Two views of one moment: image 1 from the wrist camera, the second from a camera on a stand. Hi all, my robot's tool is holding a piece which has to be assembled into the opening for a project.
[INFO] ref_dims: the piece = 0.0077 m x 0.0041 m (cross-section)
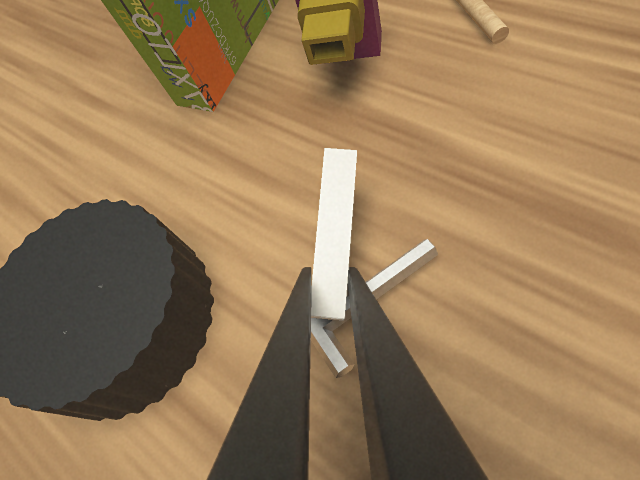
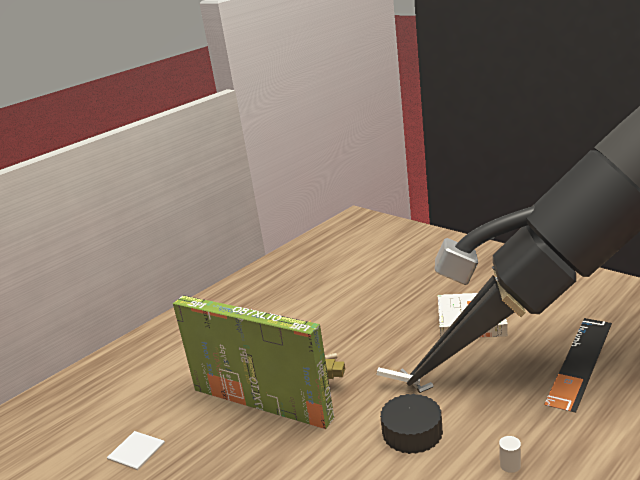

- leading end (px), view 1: (340, 152)
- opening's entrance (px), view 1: (327, 50)
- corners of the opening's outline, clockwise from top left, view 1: (309, 44), (342, 40), (345, 56), (314, 60)
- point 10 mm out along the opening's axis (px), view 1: (324, 78)
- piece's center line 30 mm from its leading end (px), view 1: (330, 276)
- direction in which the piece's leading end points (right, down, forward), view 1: [0.09, -0.97, 0.24]
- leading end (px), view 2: (377, 371)
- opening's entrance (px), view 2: (343, 369)
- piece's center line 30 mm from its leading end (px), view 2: (409, 378)
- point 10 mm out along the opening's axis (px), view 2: (354, 369)
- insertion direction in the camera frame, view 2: [-0.97, 0.01, 0.26]
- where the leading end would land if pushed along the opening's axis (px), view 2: (345, 369)
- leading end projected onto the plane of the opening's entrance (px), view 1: (348, 60)
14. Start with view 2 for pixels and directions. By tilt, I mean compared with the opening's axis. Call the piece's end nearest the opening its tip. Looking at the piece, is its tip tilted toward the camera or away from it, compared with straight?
toward
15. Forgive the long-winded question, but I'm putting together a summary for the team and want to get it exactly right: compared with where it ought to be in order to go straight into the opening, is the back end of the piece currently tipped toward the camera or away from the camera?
Away
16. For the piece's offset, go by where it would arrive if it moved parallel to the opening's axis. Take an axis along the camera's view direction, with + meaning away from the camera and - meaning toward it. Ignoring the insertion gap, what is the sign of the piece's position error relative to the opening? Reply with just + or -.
+
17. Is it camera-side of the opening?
No.
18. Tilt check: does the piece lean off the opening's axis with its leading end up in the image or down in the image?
up
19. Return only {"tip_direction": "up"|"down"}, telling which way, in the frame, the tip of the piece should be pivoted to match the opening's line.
{"tip_direction": "down"}
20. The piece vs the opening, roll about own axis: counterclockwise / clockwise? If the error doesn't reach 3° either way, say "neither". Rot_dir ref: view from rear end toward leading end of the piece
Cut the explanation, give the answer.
clockwise
